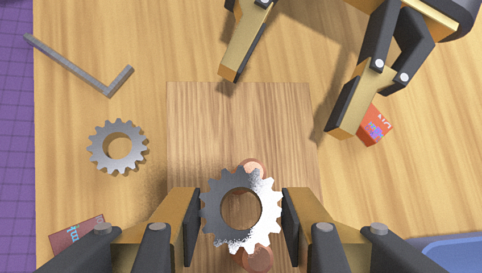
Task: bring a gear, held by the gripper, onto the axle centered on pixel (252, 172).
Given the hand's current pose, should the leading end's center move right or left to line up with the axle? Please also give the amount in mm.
right, 7 mm
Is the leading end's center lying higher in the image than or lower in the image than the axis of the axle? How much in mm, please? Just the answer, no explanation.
lower, 17 mm
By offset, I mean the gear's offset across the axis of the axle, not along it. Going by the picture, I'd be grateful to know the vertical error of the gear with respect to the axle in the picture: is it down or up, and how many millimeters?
Down, 17 mm
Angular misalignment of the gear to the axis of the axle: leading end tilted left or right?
right
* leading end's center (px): (241, 209)
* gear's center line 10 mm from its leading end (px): (241, 208)
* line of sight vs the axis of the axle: 14 degrees
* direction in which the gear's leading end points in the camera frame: [0.00, 0.25, 0.97]
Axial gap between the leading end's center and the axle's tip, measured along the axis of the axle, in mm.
Unclear when looking along the axis: about 5 to 21 mm. A side view would help.
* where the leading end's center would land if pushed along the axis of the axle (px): (237, 210)
